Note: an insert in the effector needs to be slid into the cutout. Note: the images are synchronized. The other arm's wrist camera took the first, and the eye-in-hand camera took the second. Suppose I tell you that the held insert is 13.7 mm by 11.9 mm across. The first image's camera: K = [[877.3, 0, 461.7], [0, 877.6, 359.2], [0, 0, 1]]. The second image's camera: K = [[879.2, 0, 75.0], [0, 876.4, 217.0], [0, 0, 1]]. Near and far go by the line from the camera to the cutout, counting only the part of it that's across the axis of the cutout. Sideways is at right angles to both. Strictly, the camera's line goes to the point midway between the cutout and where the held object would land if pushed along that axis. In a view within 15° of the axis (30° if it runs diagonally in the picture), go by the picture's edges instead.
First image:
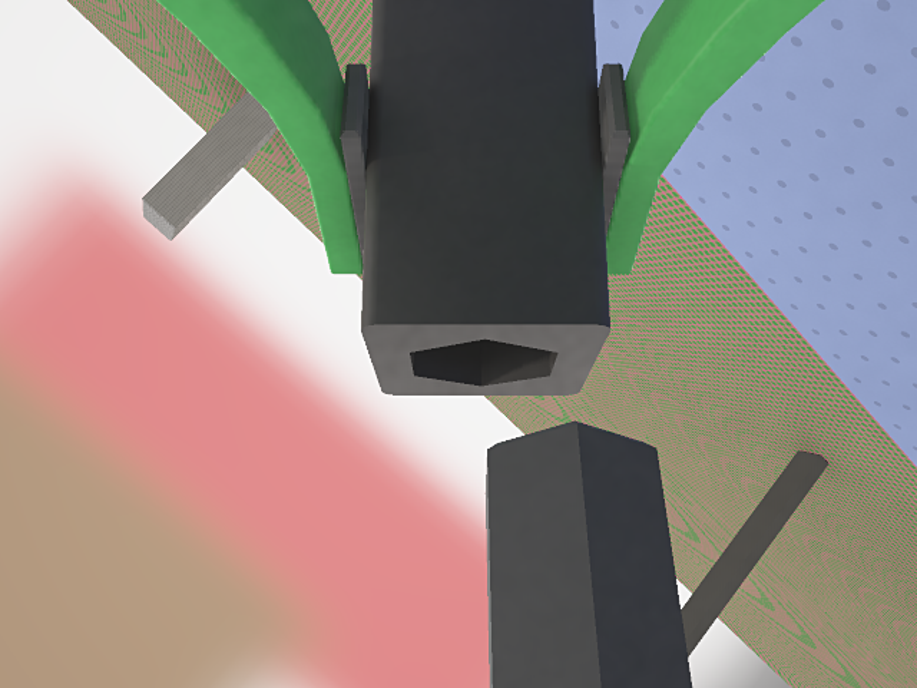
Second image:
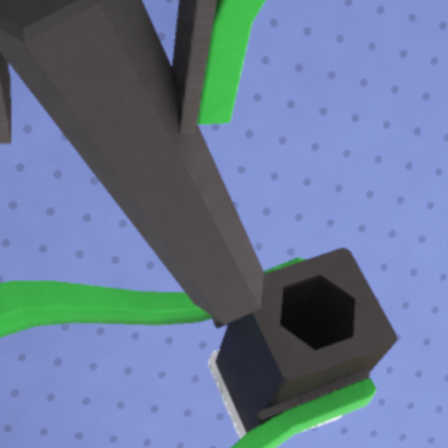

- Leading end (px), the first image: (566, 462)
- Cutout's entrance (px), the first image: (482, 364)
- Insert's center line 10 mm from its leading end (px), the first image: (577, 595)
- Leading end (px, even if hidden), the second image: (229, 288)
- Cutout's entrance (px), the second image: (317, 311)
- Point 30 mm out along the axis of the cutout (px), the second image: (357, 243)
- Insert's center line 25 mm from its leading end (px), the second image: (202, 243)
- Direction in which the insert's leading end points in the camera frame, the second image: [0.32, 0.35, 0.88]
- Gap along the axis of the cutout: 12.7 mm
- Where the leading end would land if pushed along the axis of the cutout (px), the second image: (221, 314)
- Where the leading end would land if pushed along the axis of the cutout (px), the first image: (560, 300)

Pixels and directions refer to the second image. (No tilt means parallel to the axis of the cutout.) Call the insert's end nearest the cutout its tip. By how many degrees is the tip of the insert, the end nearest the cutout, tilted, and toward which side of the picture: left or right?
12° to the right

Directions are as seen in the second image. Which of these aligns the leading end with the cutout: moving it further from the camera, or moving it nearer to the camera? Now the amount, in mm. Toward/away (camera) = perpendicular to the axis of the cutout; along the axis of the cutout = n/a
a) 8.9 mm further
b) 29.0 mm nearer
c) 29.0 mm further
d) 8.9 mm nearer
a

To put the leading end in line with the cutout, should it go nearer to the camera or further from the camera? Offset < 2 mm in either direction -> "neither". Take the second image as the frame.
Further

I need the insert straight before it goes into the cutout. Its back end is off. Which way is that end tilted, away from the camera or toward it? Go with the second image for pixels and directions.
Toward the camera.

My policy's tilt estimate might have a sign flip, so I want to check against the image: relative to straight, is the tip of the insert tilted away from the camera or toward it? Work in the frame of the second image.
The tip is tilted away from the camera.

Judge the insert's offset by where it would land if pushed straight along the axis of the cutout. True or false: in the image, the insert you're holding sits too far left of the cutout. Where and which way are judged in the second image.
True

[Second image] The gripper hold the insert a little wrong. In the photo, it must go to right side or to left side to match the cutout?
Right side
